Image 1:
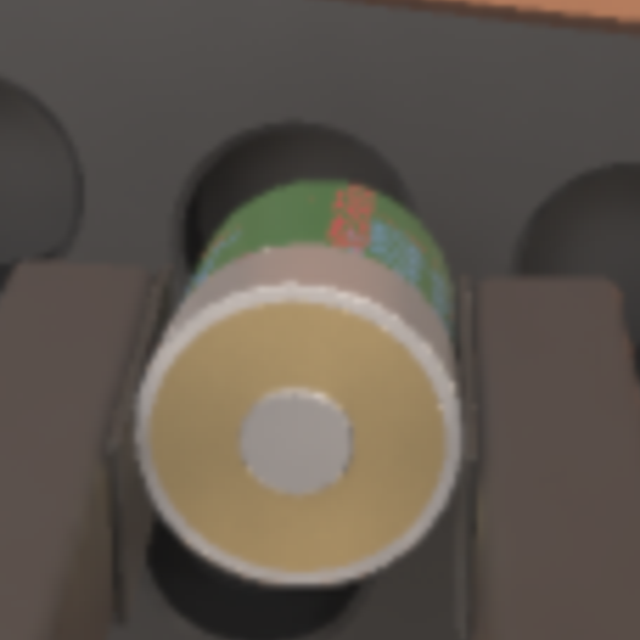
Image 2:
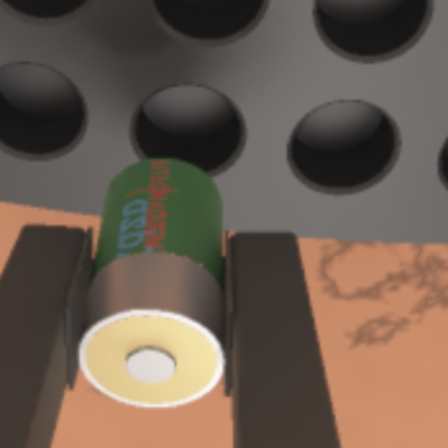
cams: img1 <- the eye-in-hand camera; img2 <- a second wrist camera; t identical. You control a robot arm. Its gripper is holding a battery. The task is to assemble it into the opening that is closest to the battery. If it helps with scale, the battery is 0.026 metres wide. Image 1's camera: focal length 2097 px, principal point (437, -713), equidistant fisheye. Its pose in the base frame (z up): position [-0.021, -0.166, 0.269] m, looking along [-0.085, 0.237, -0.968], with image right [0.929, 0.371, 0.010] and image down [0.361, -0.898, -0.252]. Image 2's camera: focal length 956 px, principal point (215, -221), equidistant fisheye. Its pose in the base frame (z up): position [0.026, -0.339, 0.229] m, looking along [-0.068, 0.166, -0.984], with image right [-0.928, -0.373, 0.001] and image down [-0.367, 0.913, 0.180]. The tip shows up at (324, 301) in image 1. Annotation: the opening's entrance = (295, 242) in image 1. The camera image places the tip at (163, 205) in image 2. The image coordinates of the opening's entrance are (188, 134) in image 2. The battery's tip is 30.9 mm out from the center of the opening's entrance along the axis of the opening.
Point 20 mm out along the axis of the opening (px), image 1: (284, 278)
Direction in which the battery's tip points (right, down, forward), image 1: [-0.01, 0.25, 0.97]
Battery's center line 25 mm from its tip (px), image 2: (157, 276)
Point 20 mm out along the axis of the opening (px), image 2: (186, 178)
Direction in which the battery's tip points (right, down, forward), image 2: [0.00, -0.18, 0.98]
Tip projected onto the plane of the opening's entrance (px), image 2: (169, 134)
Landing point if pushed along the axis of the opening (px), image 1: (335, 243)
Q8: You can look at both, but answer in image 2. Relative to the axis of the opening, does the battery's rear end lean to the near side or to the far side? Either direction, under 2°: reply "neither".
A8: neither
